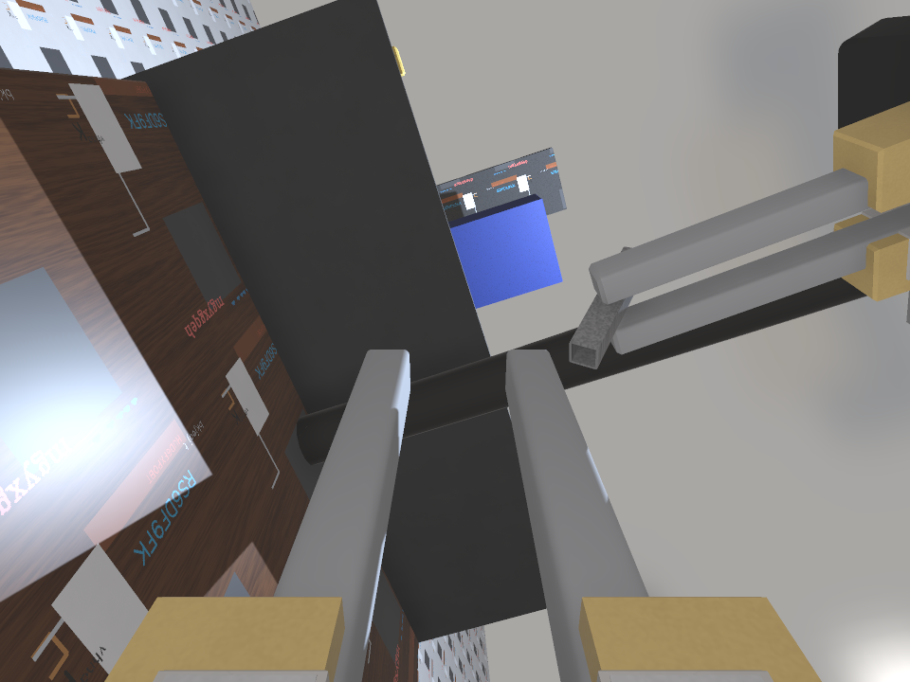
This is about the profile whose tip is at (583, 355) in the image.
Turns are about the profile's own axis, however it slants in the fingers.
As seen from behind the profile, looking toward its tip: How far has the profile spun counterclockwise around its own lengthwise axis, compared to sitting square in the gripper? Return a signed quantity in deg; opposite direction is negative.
16.5

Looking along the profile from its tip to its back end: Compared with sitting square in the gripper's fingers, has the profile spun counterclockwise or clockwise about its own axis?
clockwise

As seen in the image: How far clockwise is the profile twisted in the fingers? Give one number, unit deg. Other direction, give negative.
16.5
